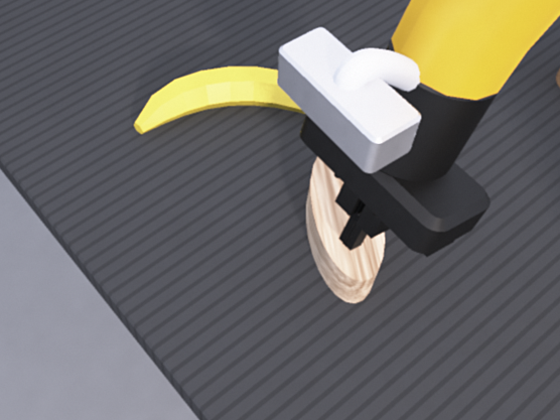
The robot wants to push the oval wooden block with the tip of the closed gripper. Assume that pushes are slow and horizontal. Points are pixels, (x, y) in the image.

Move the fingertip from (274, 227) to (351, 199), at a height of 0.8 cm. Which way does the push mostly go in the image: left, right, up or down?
right

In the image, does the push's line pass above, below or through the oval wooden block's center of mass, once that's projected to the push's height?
Above it

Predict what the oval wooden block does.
It slides, and turns clockwise by about 45° (seen from above).
